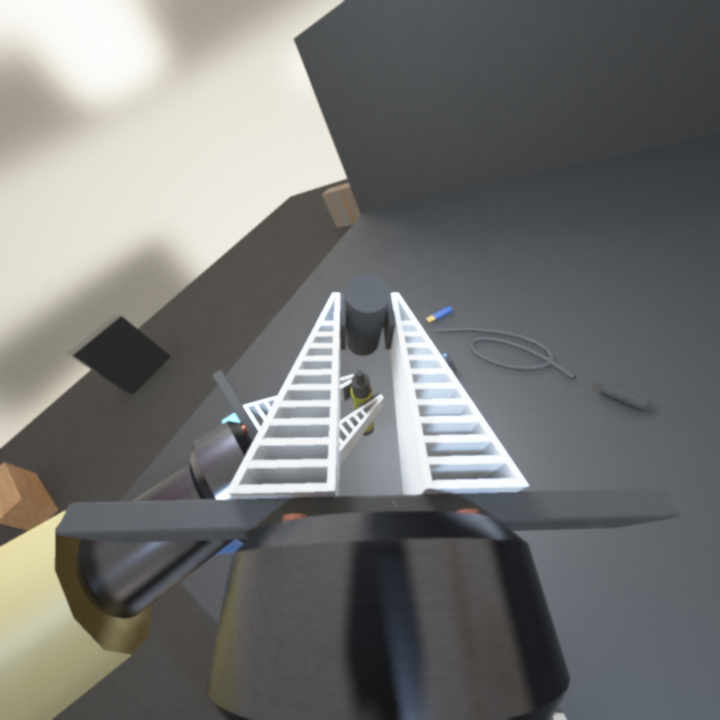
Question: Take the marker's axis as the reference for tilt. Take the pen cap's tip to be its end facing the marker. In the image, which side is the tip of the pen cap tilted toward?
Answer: Left
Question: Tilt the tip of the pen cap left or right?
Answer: Right
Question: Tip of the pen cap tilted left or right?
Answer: Left
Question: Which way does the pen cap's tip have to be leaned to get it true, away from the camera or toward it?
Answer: Toward
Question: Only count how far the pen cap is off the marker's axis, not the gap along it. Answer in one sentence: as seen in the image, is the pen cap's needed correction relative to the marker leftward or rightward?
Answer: Its needed correction is leftward.
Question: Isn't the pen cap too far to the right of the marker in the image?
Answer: Yes
